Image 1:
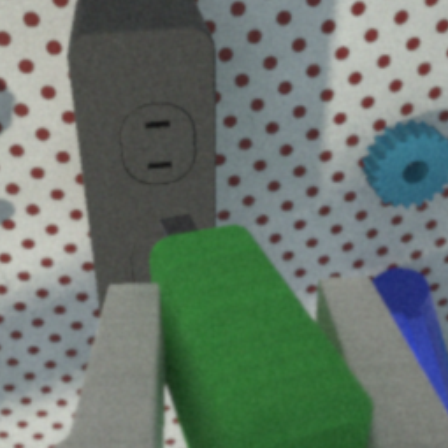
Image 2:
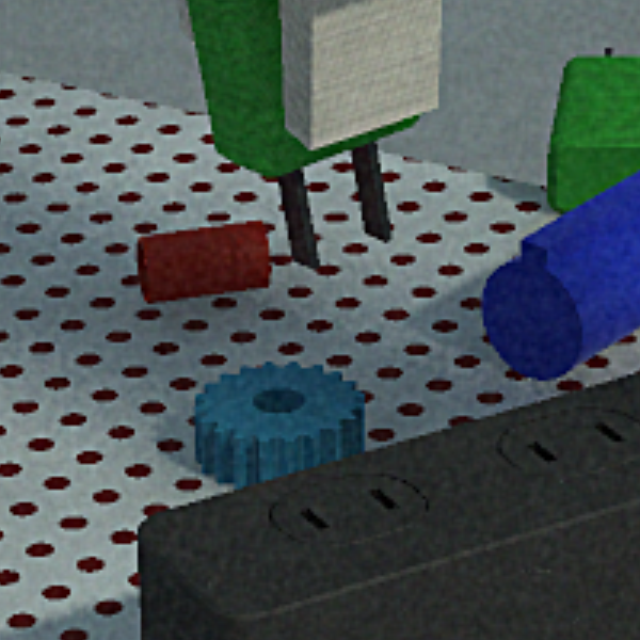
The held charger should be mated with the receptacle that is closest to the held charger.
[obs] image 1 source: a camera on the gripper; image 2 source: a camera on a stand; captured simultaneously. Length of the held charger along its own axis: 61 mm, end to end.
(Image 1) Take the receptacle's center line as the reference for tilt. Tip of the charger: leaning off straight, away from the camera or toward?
Away
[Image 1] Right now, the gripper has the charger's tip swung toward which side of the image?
Left
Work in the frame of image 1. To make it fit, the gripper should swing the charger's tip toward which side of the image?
Right
